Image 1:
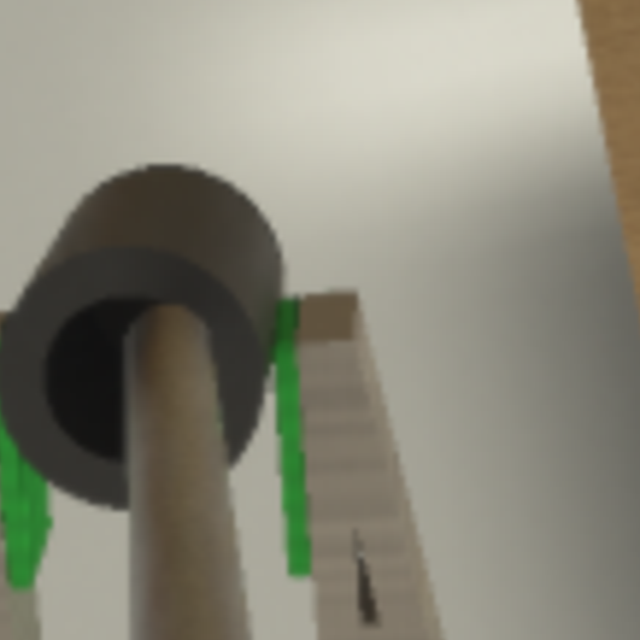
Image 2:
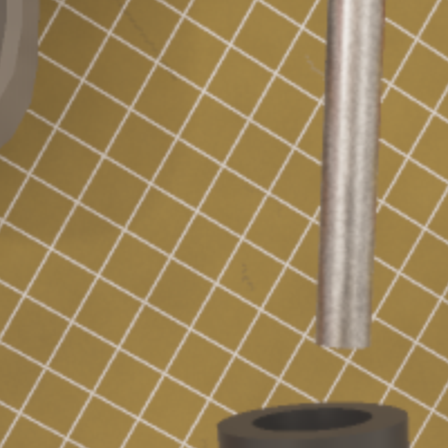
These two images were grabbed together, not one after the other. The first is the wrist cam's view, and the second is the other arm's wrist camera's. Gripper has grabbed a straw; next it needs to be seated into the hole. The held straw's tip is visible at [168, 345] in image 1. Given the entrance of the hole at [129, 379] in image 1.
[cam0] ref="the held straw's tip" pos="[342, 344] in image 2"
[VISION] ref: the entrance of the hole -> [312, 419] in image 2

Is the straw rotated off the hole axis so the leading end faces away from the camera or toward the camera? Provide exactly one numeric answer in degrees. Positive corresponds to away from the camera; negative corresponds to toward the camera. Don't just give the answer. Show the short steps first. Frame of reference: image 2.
If it were straight, the straw would be seen about 83° from end-on
It's seen about 84° from end-on
Its rear end leans 84 - 83 = 1° away from the camera, so its leading end points toward the camera
Final answer: -1
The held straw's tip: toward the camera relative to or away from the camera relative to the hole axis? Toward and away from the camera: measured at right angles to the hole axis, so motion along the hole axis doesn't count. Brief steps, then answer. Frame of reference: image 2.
Image 2: leading end at [342, 344], hole at [312, 419]
Image 1: leading end at [168, 345], hole at [129, 379]
Let g be the gap along the axis, d the offset away from image 2's camera, and s the offset to the right in image 2
s ≈ 3.5 mm
In image 2 it looks 7.3 mm out along the axis: 0.98 g + 0.19 d = 7.3
In image 1 it looks -3.1 mm out along the axis: 0.26 g - 0.88 d - 0.39 s = -3.1
Solving: g = 6.7 mm, d = 3.9 mm
Final answer: Away
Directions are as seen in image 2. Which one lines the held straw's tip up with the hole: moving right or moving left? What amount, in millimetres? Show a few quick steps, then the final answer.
Leading end at [342, 344], hole at [312, 419]
Gap along the axis ≈ 6.8 mm
Pushed straight in, it lands at [346, 410]
Its miss has a component of 34.5 px right
Scale that way ≈ 9.91 px/mm
Offset = 34.5 / 9.91 = 3.5 mm
Final answer: 3.5 mm left
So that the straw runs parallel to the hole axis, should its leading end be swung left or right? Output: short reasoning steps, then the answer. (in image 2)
Leading end at [342, 344]
20 mm back along its center line: [350, 143]
If it were straight, that would be at [331, 143]
The difference has a component of 19.5 px right
At about 10.16 px/mm, that's 19.5 / 10.16 = 1.9 mm
Its rear end leans asin(1.9 / 20) = 5° that way, so its leading end points left
Final answer: Right
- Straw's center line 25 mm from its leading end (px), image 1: [175, 438]
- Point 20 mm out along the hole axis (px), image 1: [100, 455]
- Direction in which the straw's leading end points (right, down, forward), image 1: [-0.03, -0.23, 0.97]
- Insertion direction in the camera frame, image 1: [0.06, -0.24, 0.97]
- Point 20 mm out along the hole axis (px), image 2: [299, 215]
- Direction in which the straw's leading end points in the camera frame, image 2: [-0.03, 0.99, 0.17]
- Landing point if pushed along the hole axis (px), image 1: [175, 323]
